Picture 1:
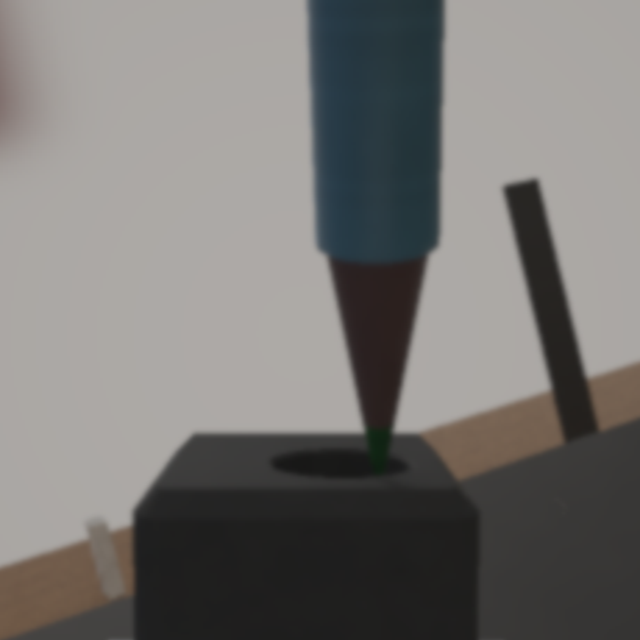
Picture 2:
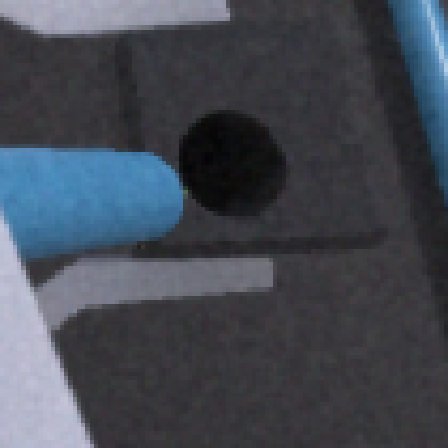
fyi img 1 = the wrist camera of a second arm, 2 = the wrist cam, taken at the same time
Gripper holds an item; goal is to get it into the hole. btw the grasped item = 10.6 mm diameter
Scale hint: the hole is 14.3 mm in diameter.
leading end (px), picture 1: [379, 472]
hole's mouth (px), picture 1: [341, 462]
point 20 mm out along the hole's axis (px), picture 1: [342, 267]
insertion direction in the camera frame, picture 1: [0.00, 1.00, 0.07]
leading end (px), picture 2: [183, 192]
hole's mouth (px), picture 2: [230, 165]
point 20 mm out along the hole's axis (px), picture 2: [256, 167]
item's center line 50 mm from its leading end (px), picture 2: [78, 199]
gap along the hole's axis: 0.5 mm
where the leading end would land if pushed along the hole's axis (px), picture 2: [183, 192]
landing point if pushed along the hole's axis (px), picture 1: [379, 477]
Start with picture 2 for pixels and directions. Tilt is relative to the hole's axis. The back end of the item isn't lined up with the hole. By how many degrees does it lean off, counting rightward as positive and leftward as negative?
-20°
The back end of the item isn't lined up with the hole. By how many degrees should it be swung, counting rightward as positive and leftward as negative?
+20°
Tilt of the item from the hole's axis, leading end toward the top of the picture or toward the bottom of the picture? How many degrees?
down, 1°
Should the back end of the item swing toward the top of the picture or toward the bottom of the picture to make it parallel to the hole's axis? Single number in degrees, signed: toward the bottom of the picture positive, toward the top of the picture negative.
1
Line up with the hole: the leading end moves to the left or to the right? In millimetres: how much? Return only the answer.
right, 6.9 mm
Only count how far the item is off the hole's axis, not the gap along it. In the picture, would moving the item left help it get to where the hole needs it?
No
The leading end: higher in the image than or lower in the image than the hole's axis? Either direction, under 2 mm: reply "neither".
lower
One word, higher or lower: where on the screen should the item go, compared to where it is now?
higher
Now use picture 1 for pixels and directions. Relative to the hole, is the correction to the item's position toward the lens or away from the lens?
Away from the lens
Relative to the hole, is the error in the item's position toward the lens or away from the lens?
Toward the lens
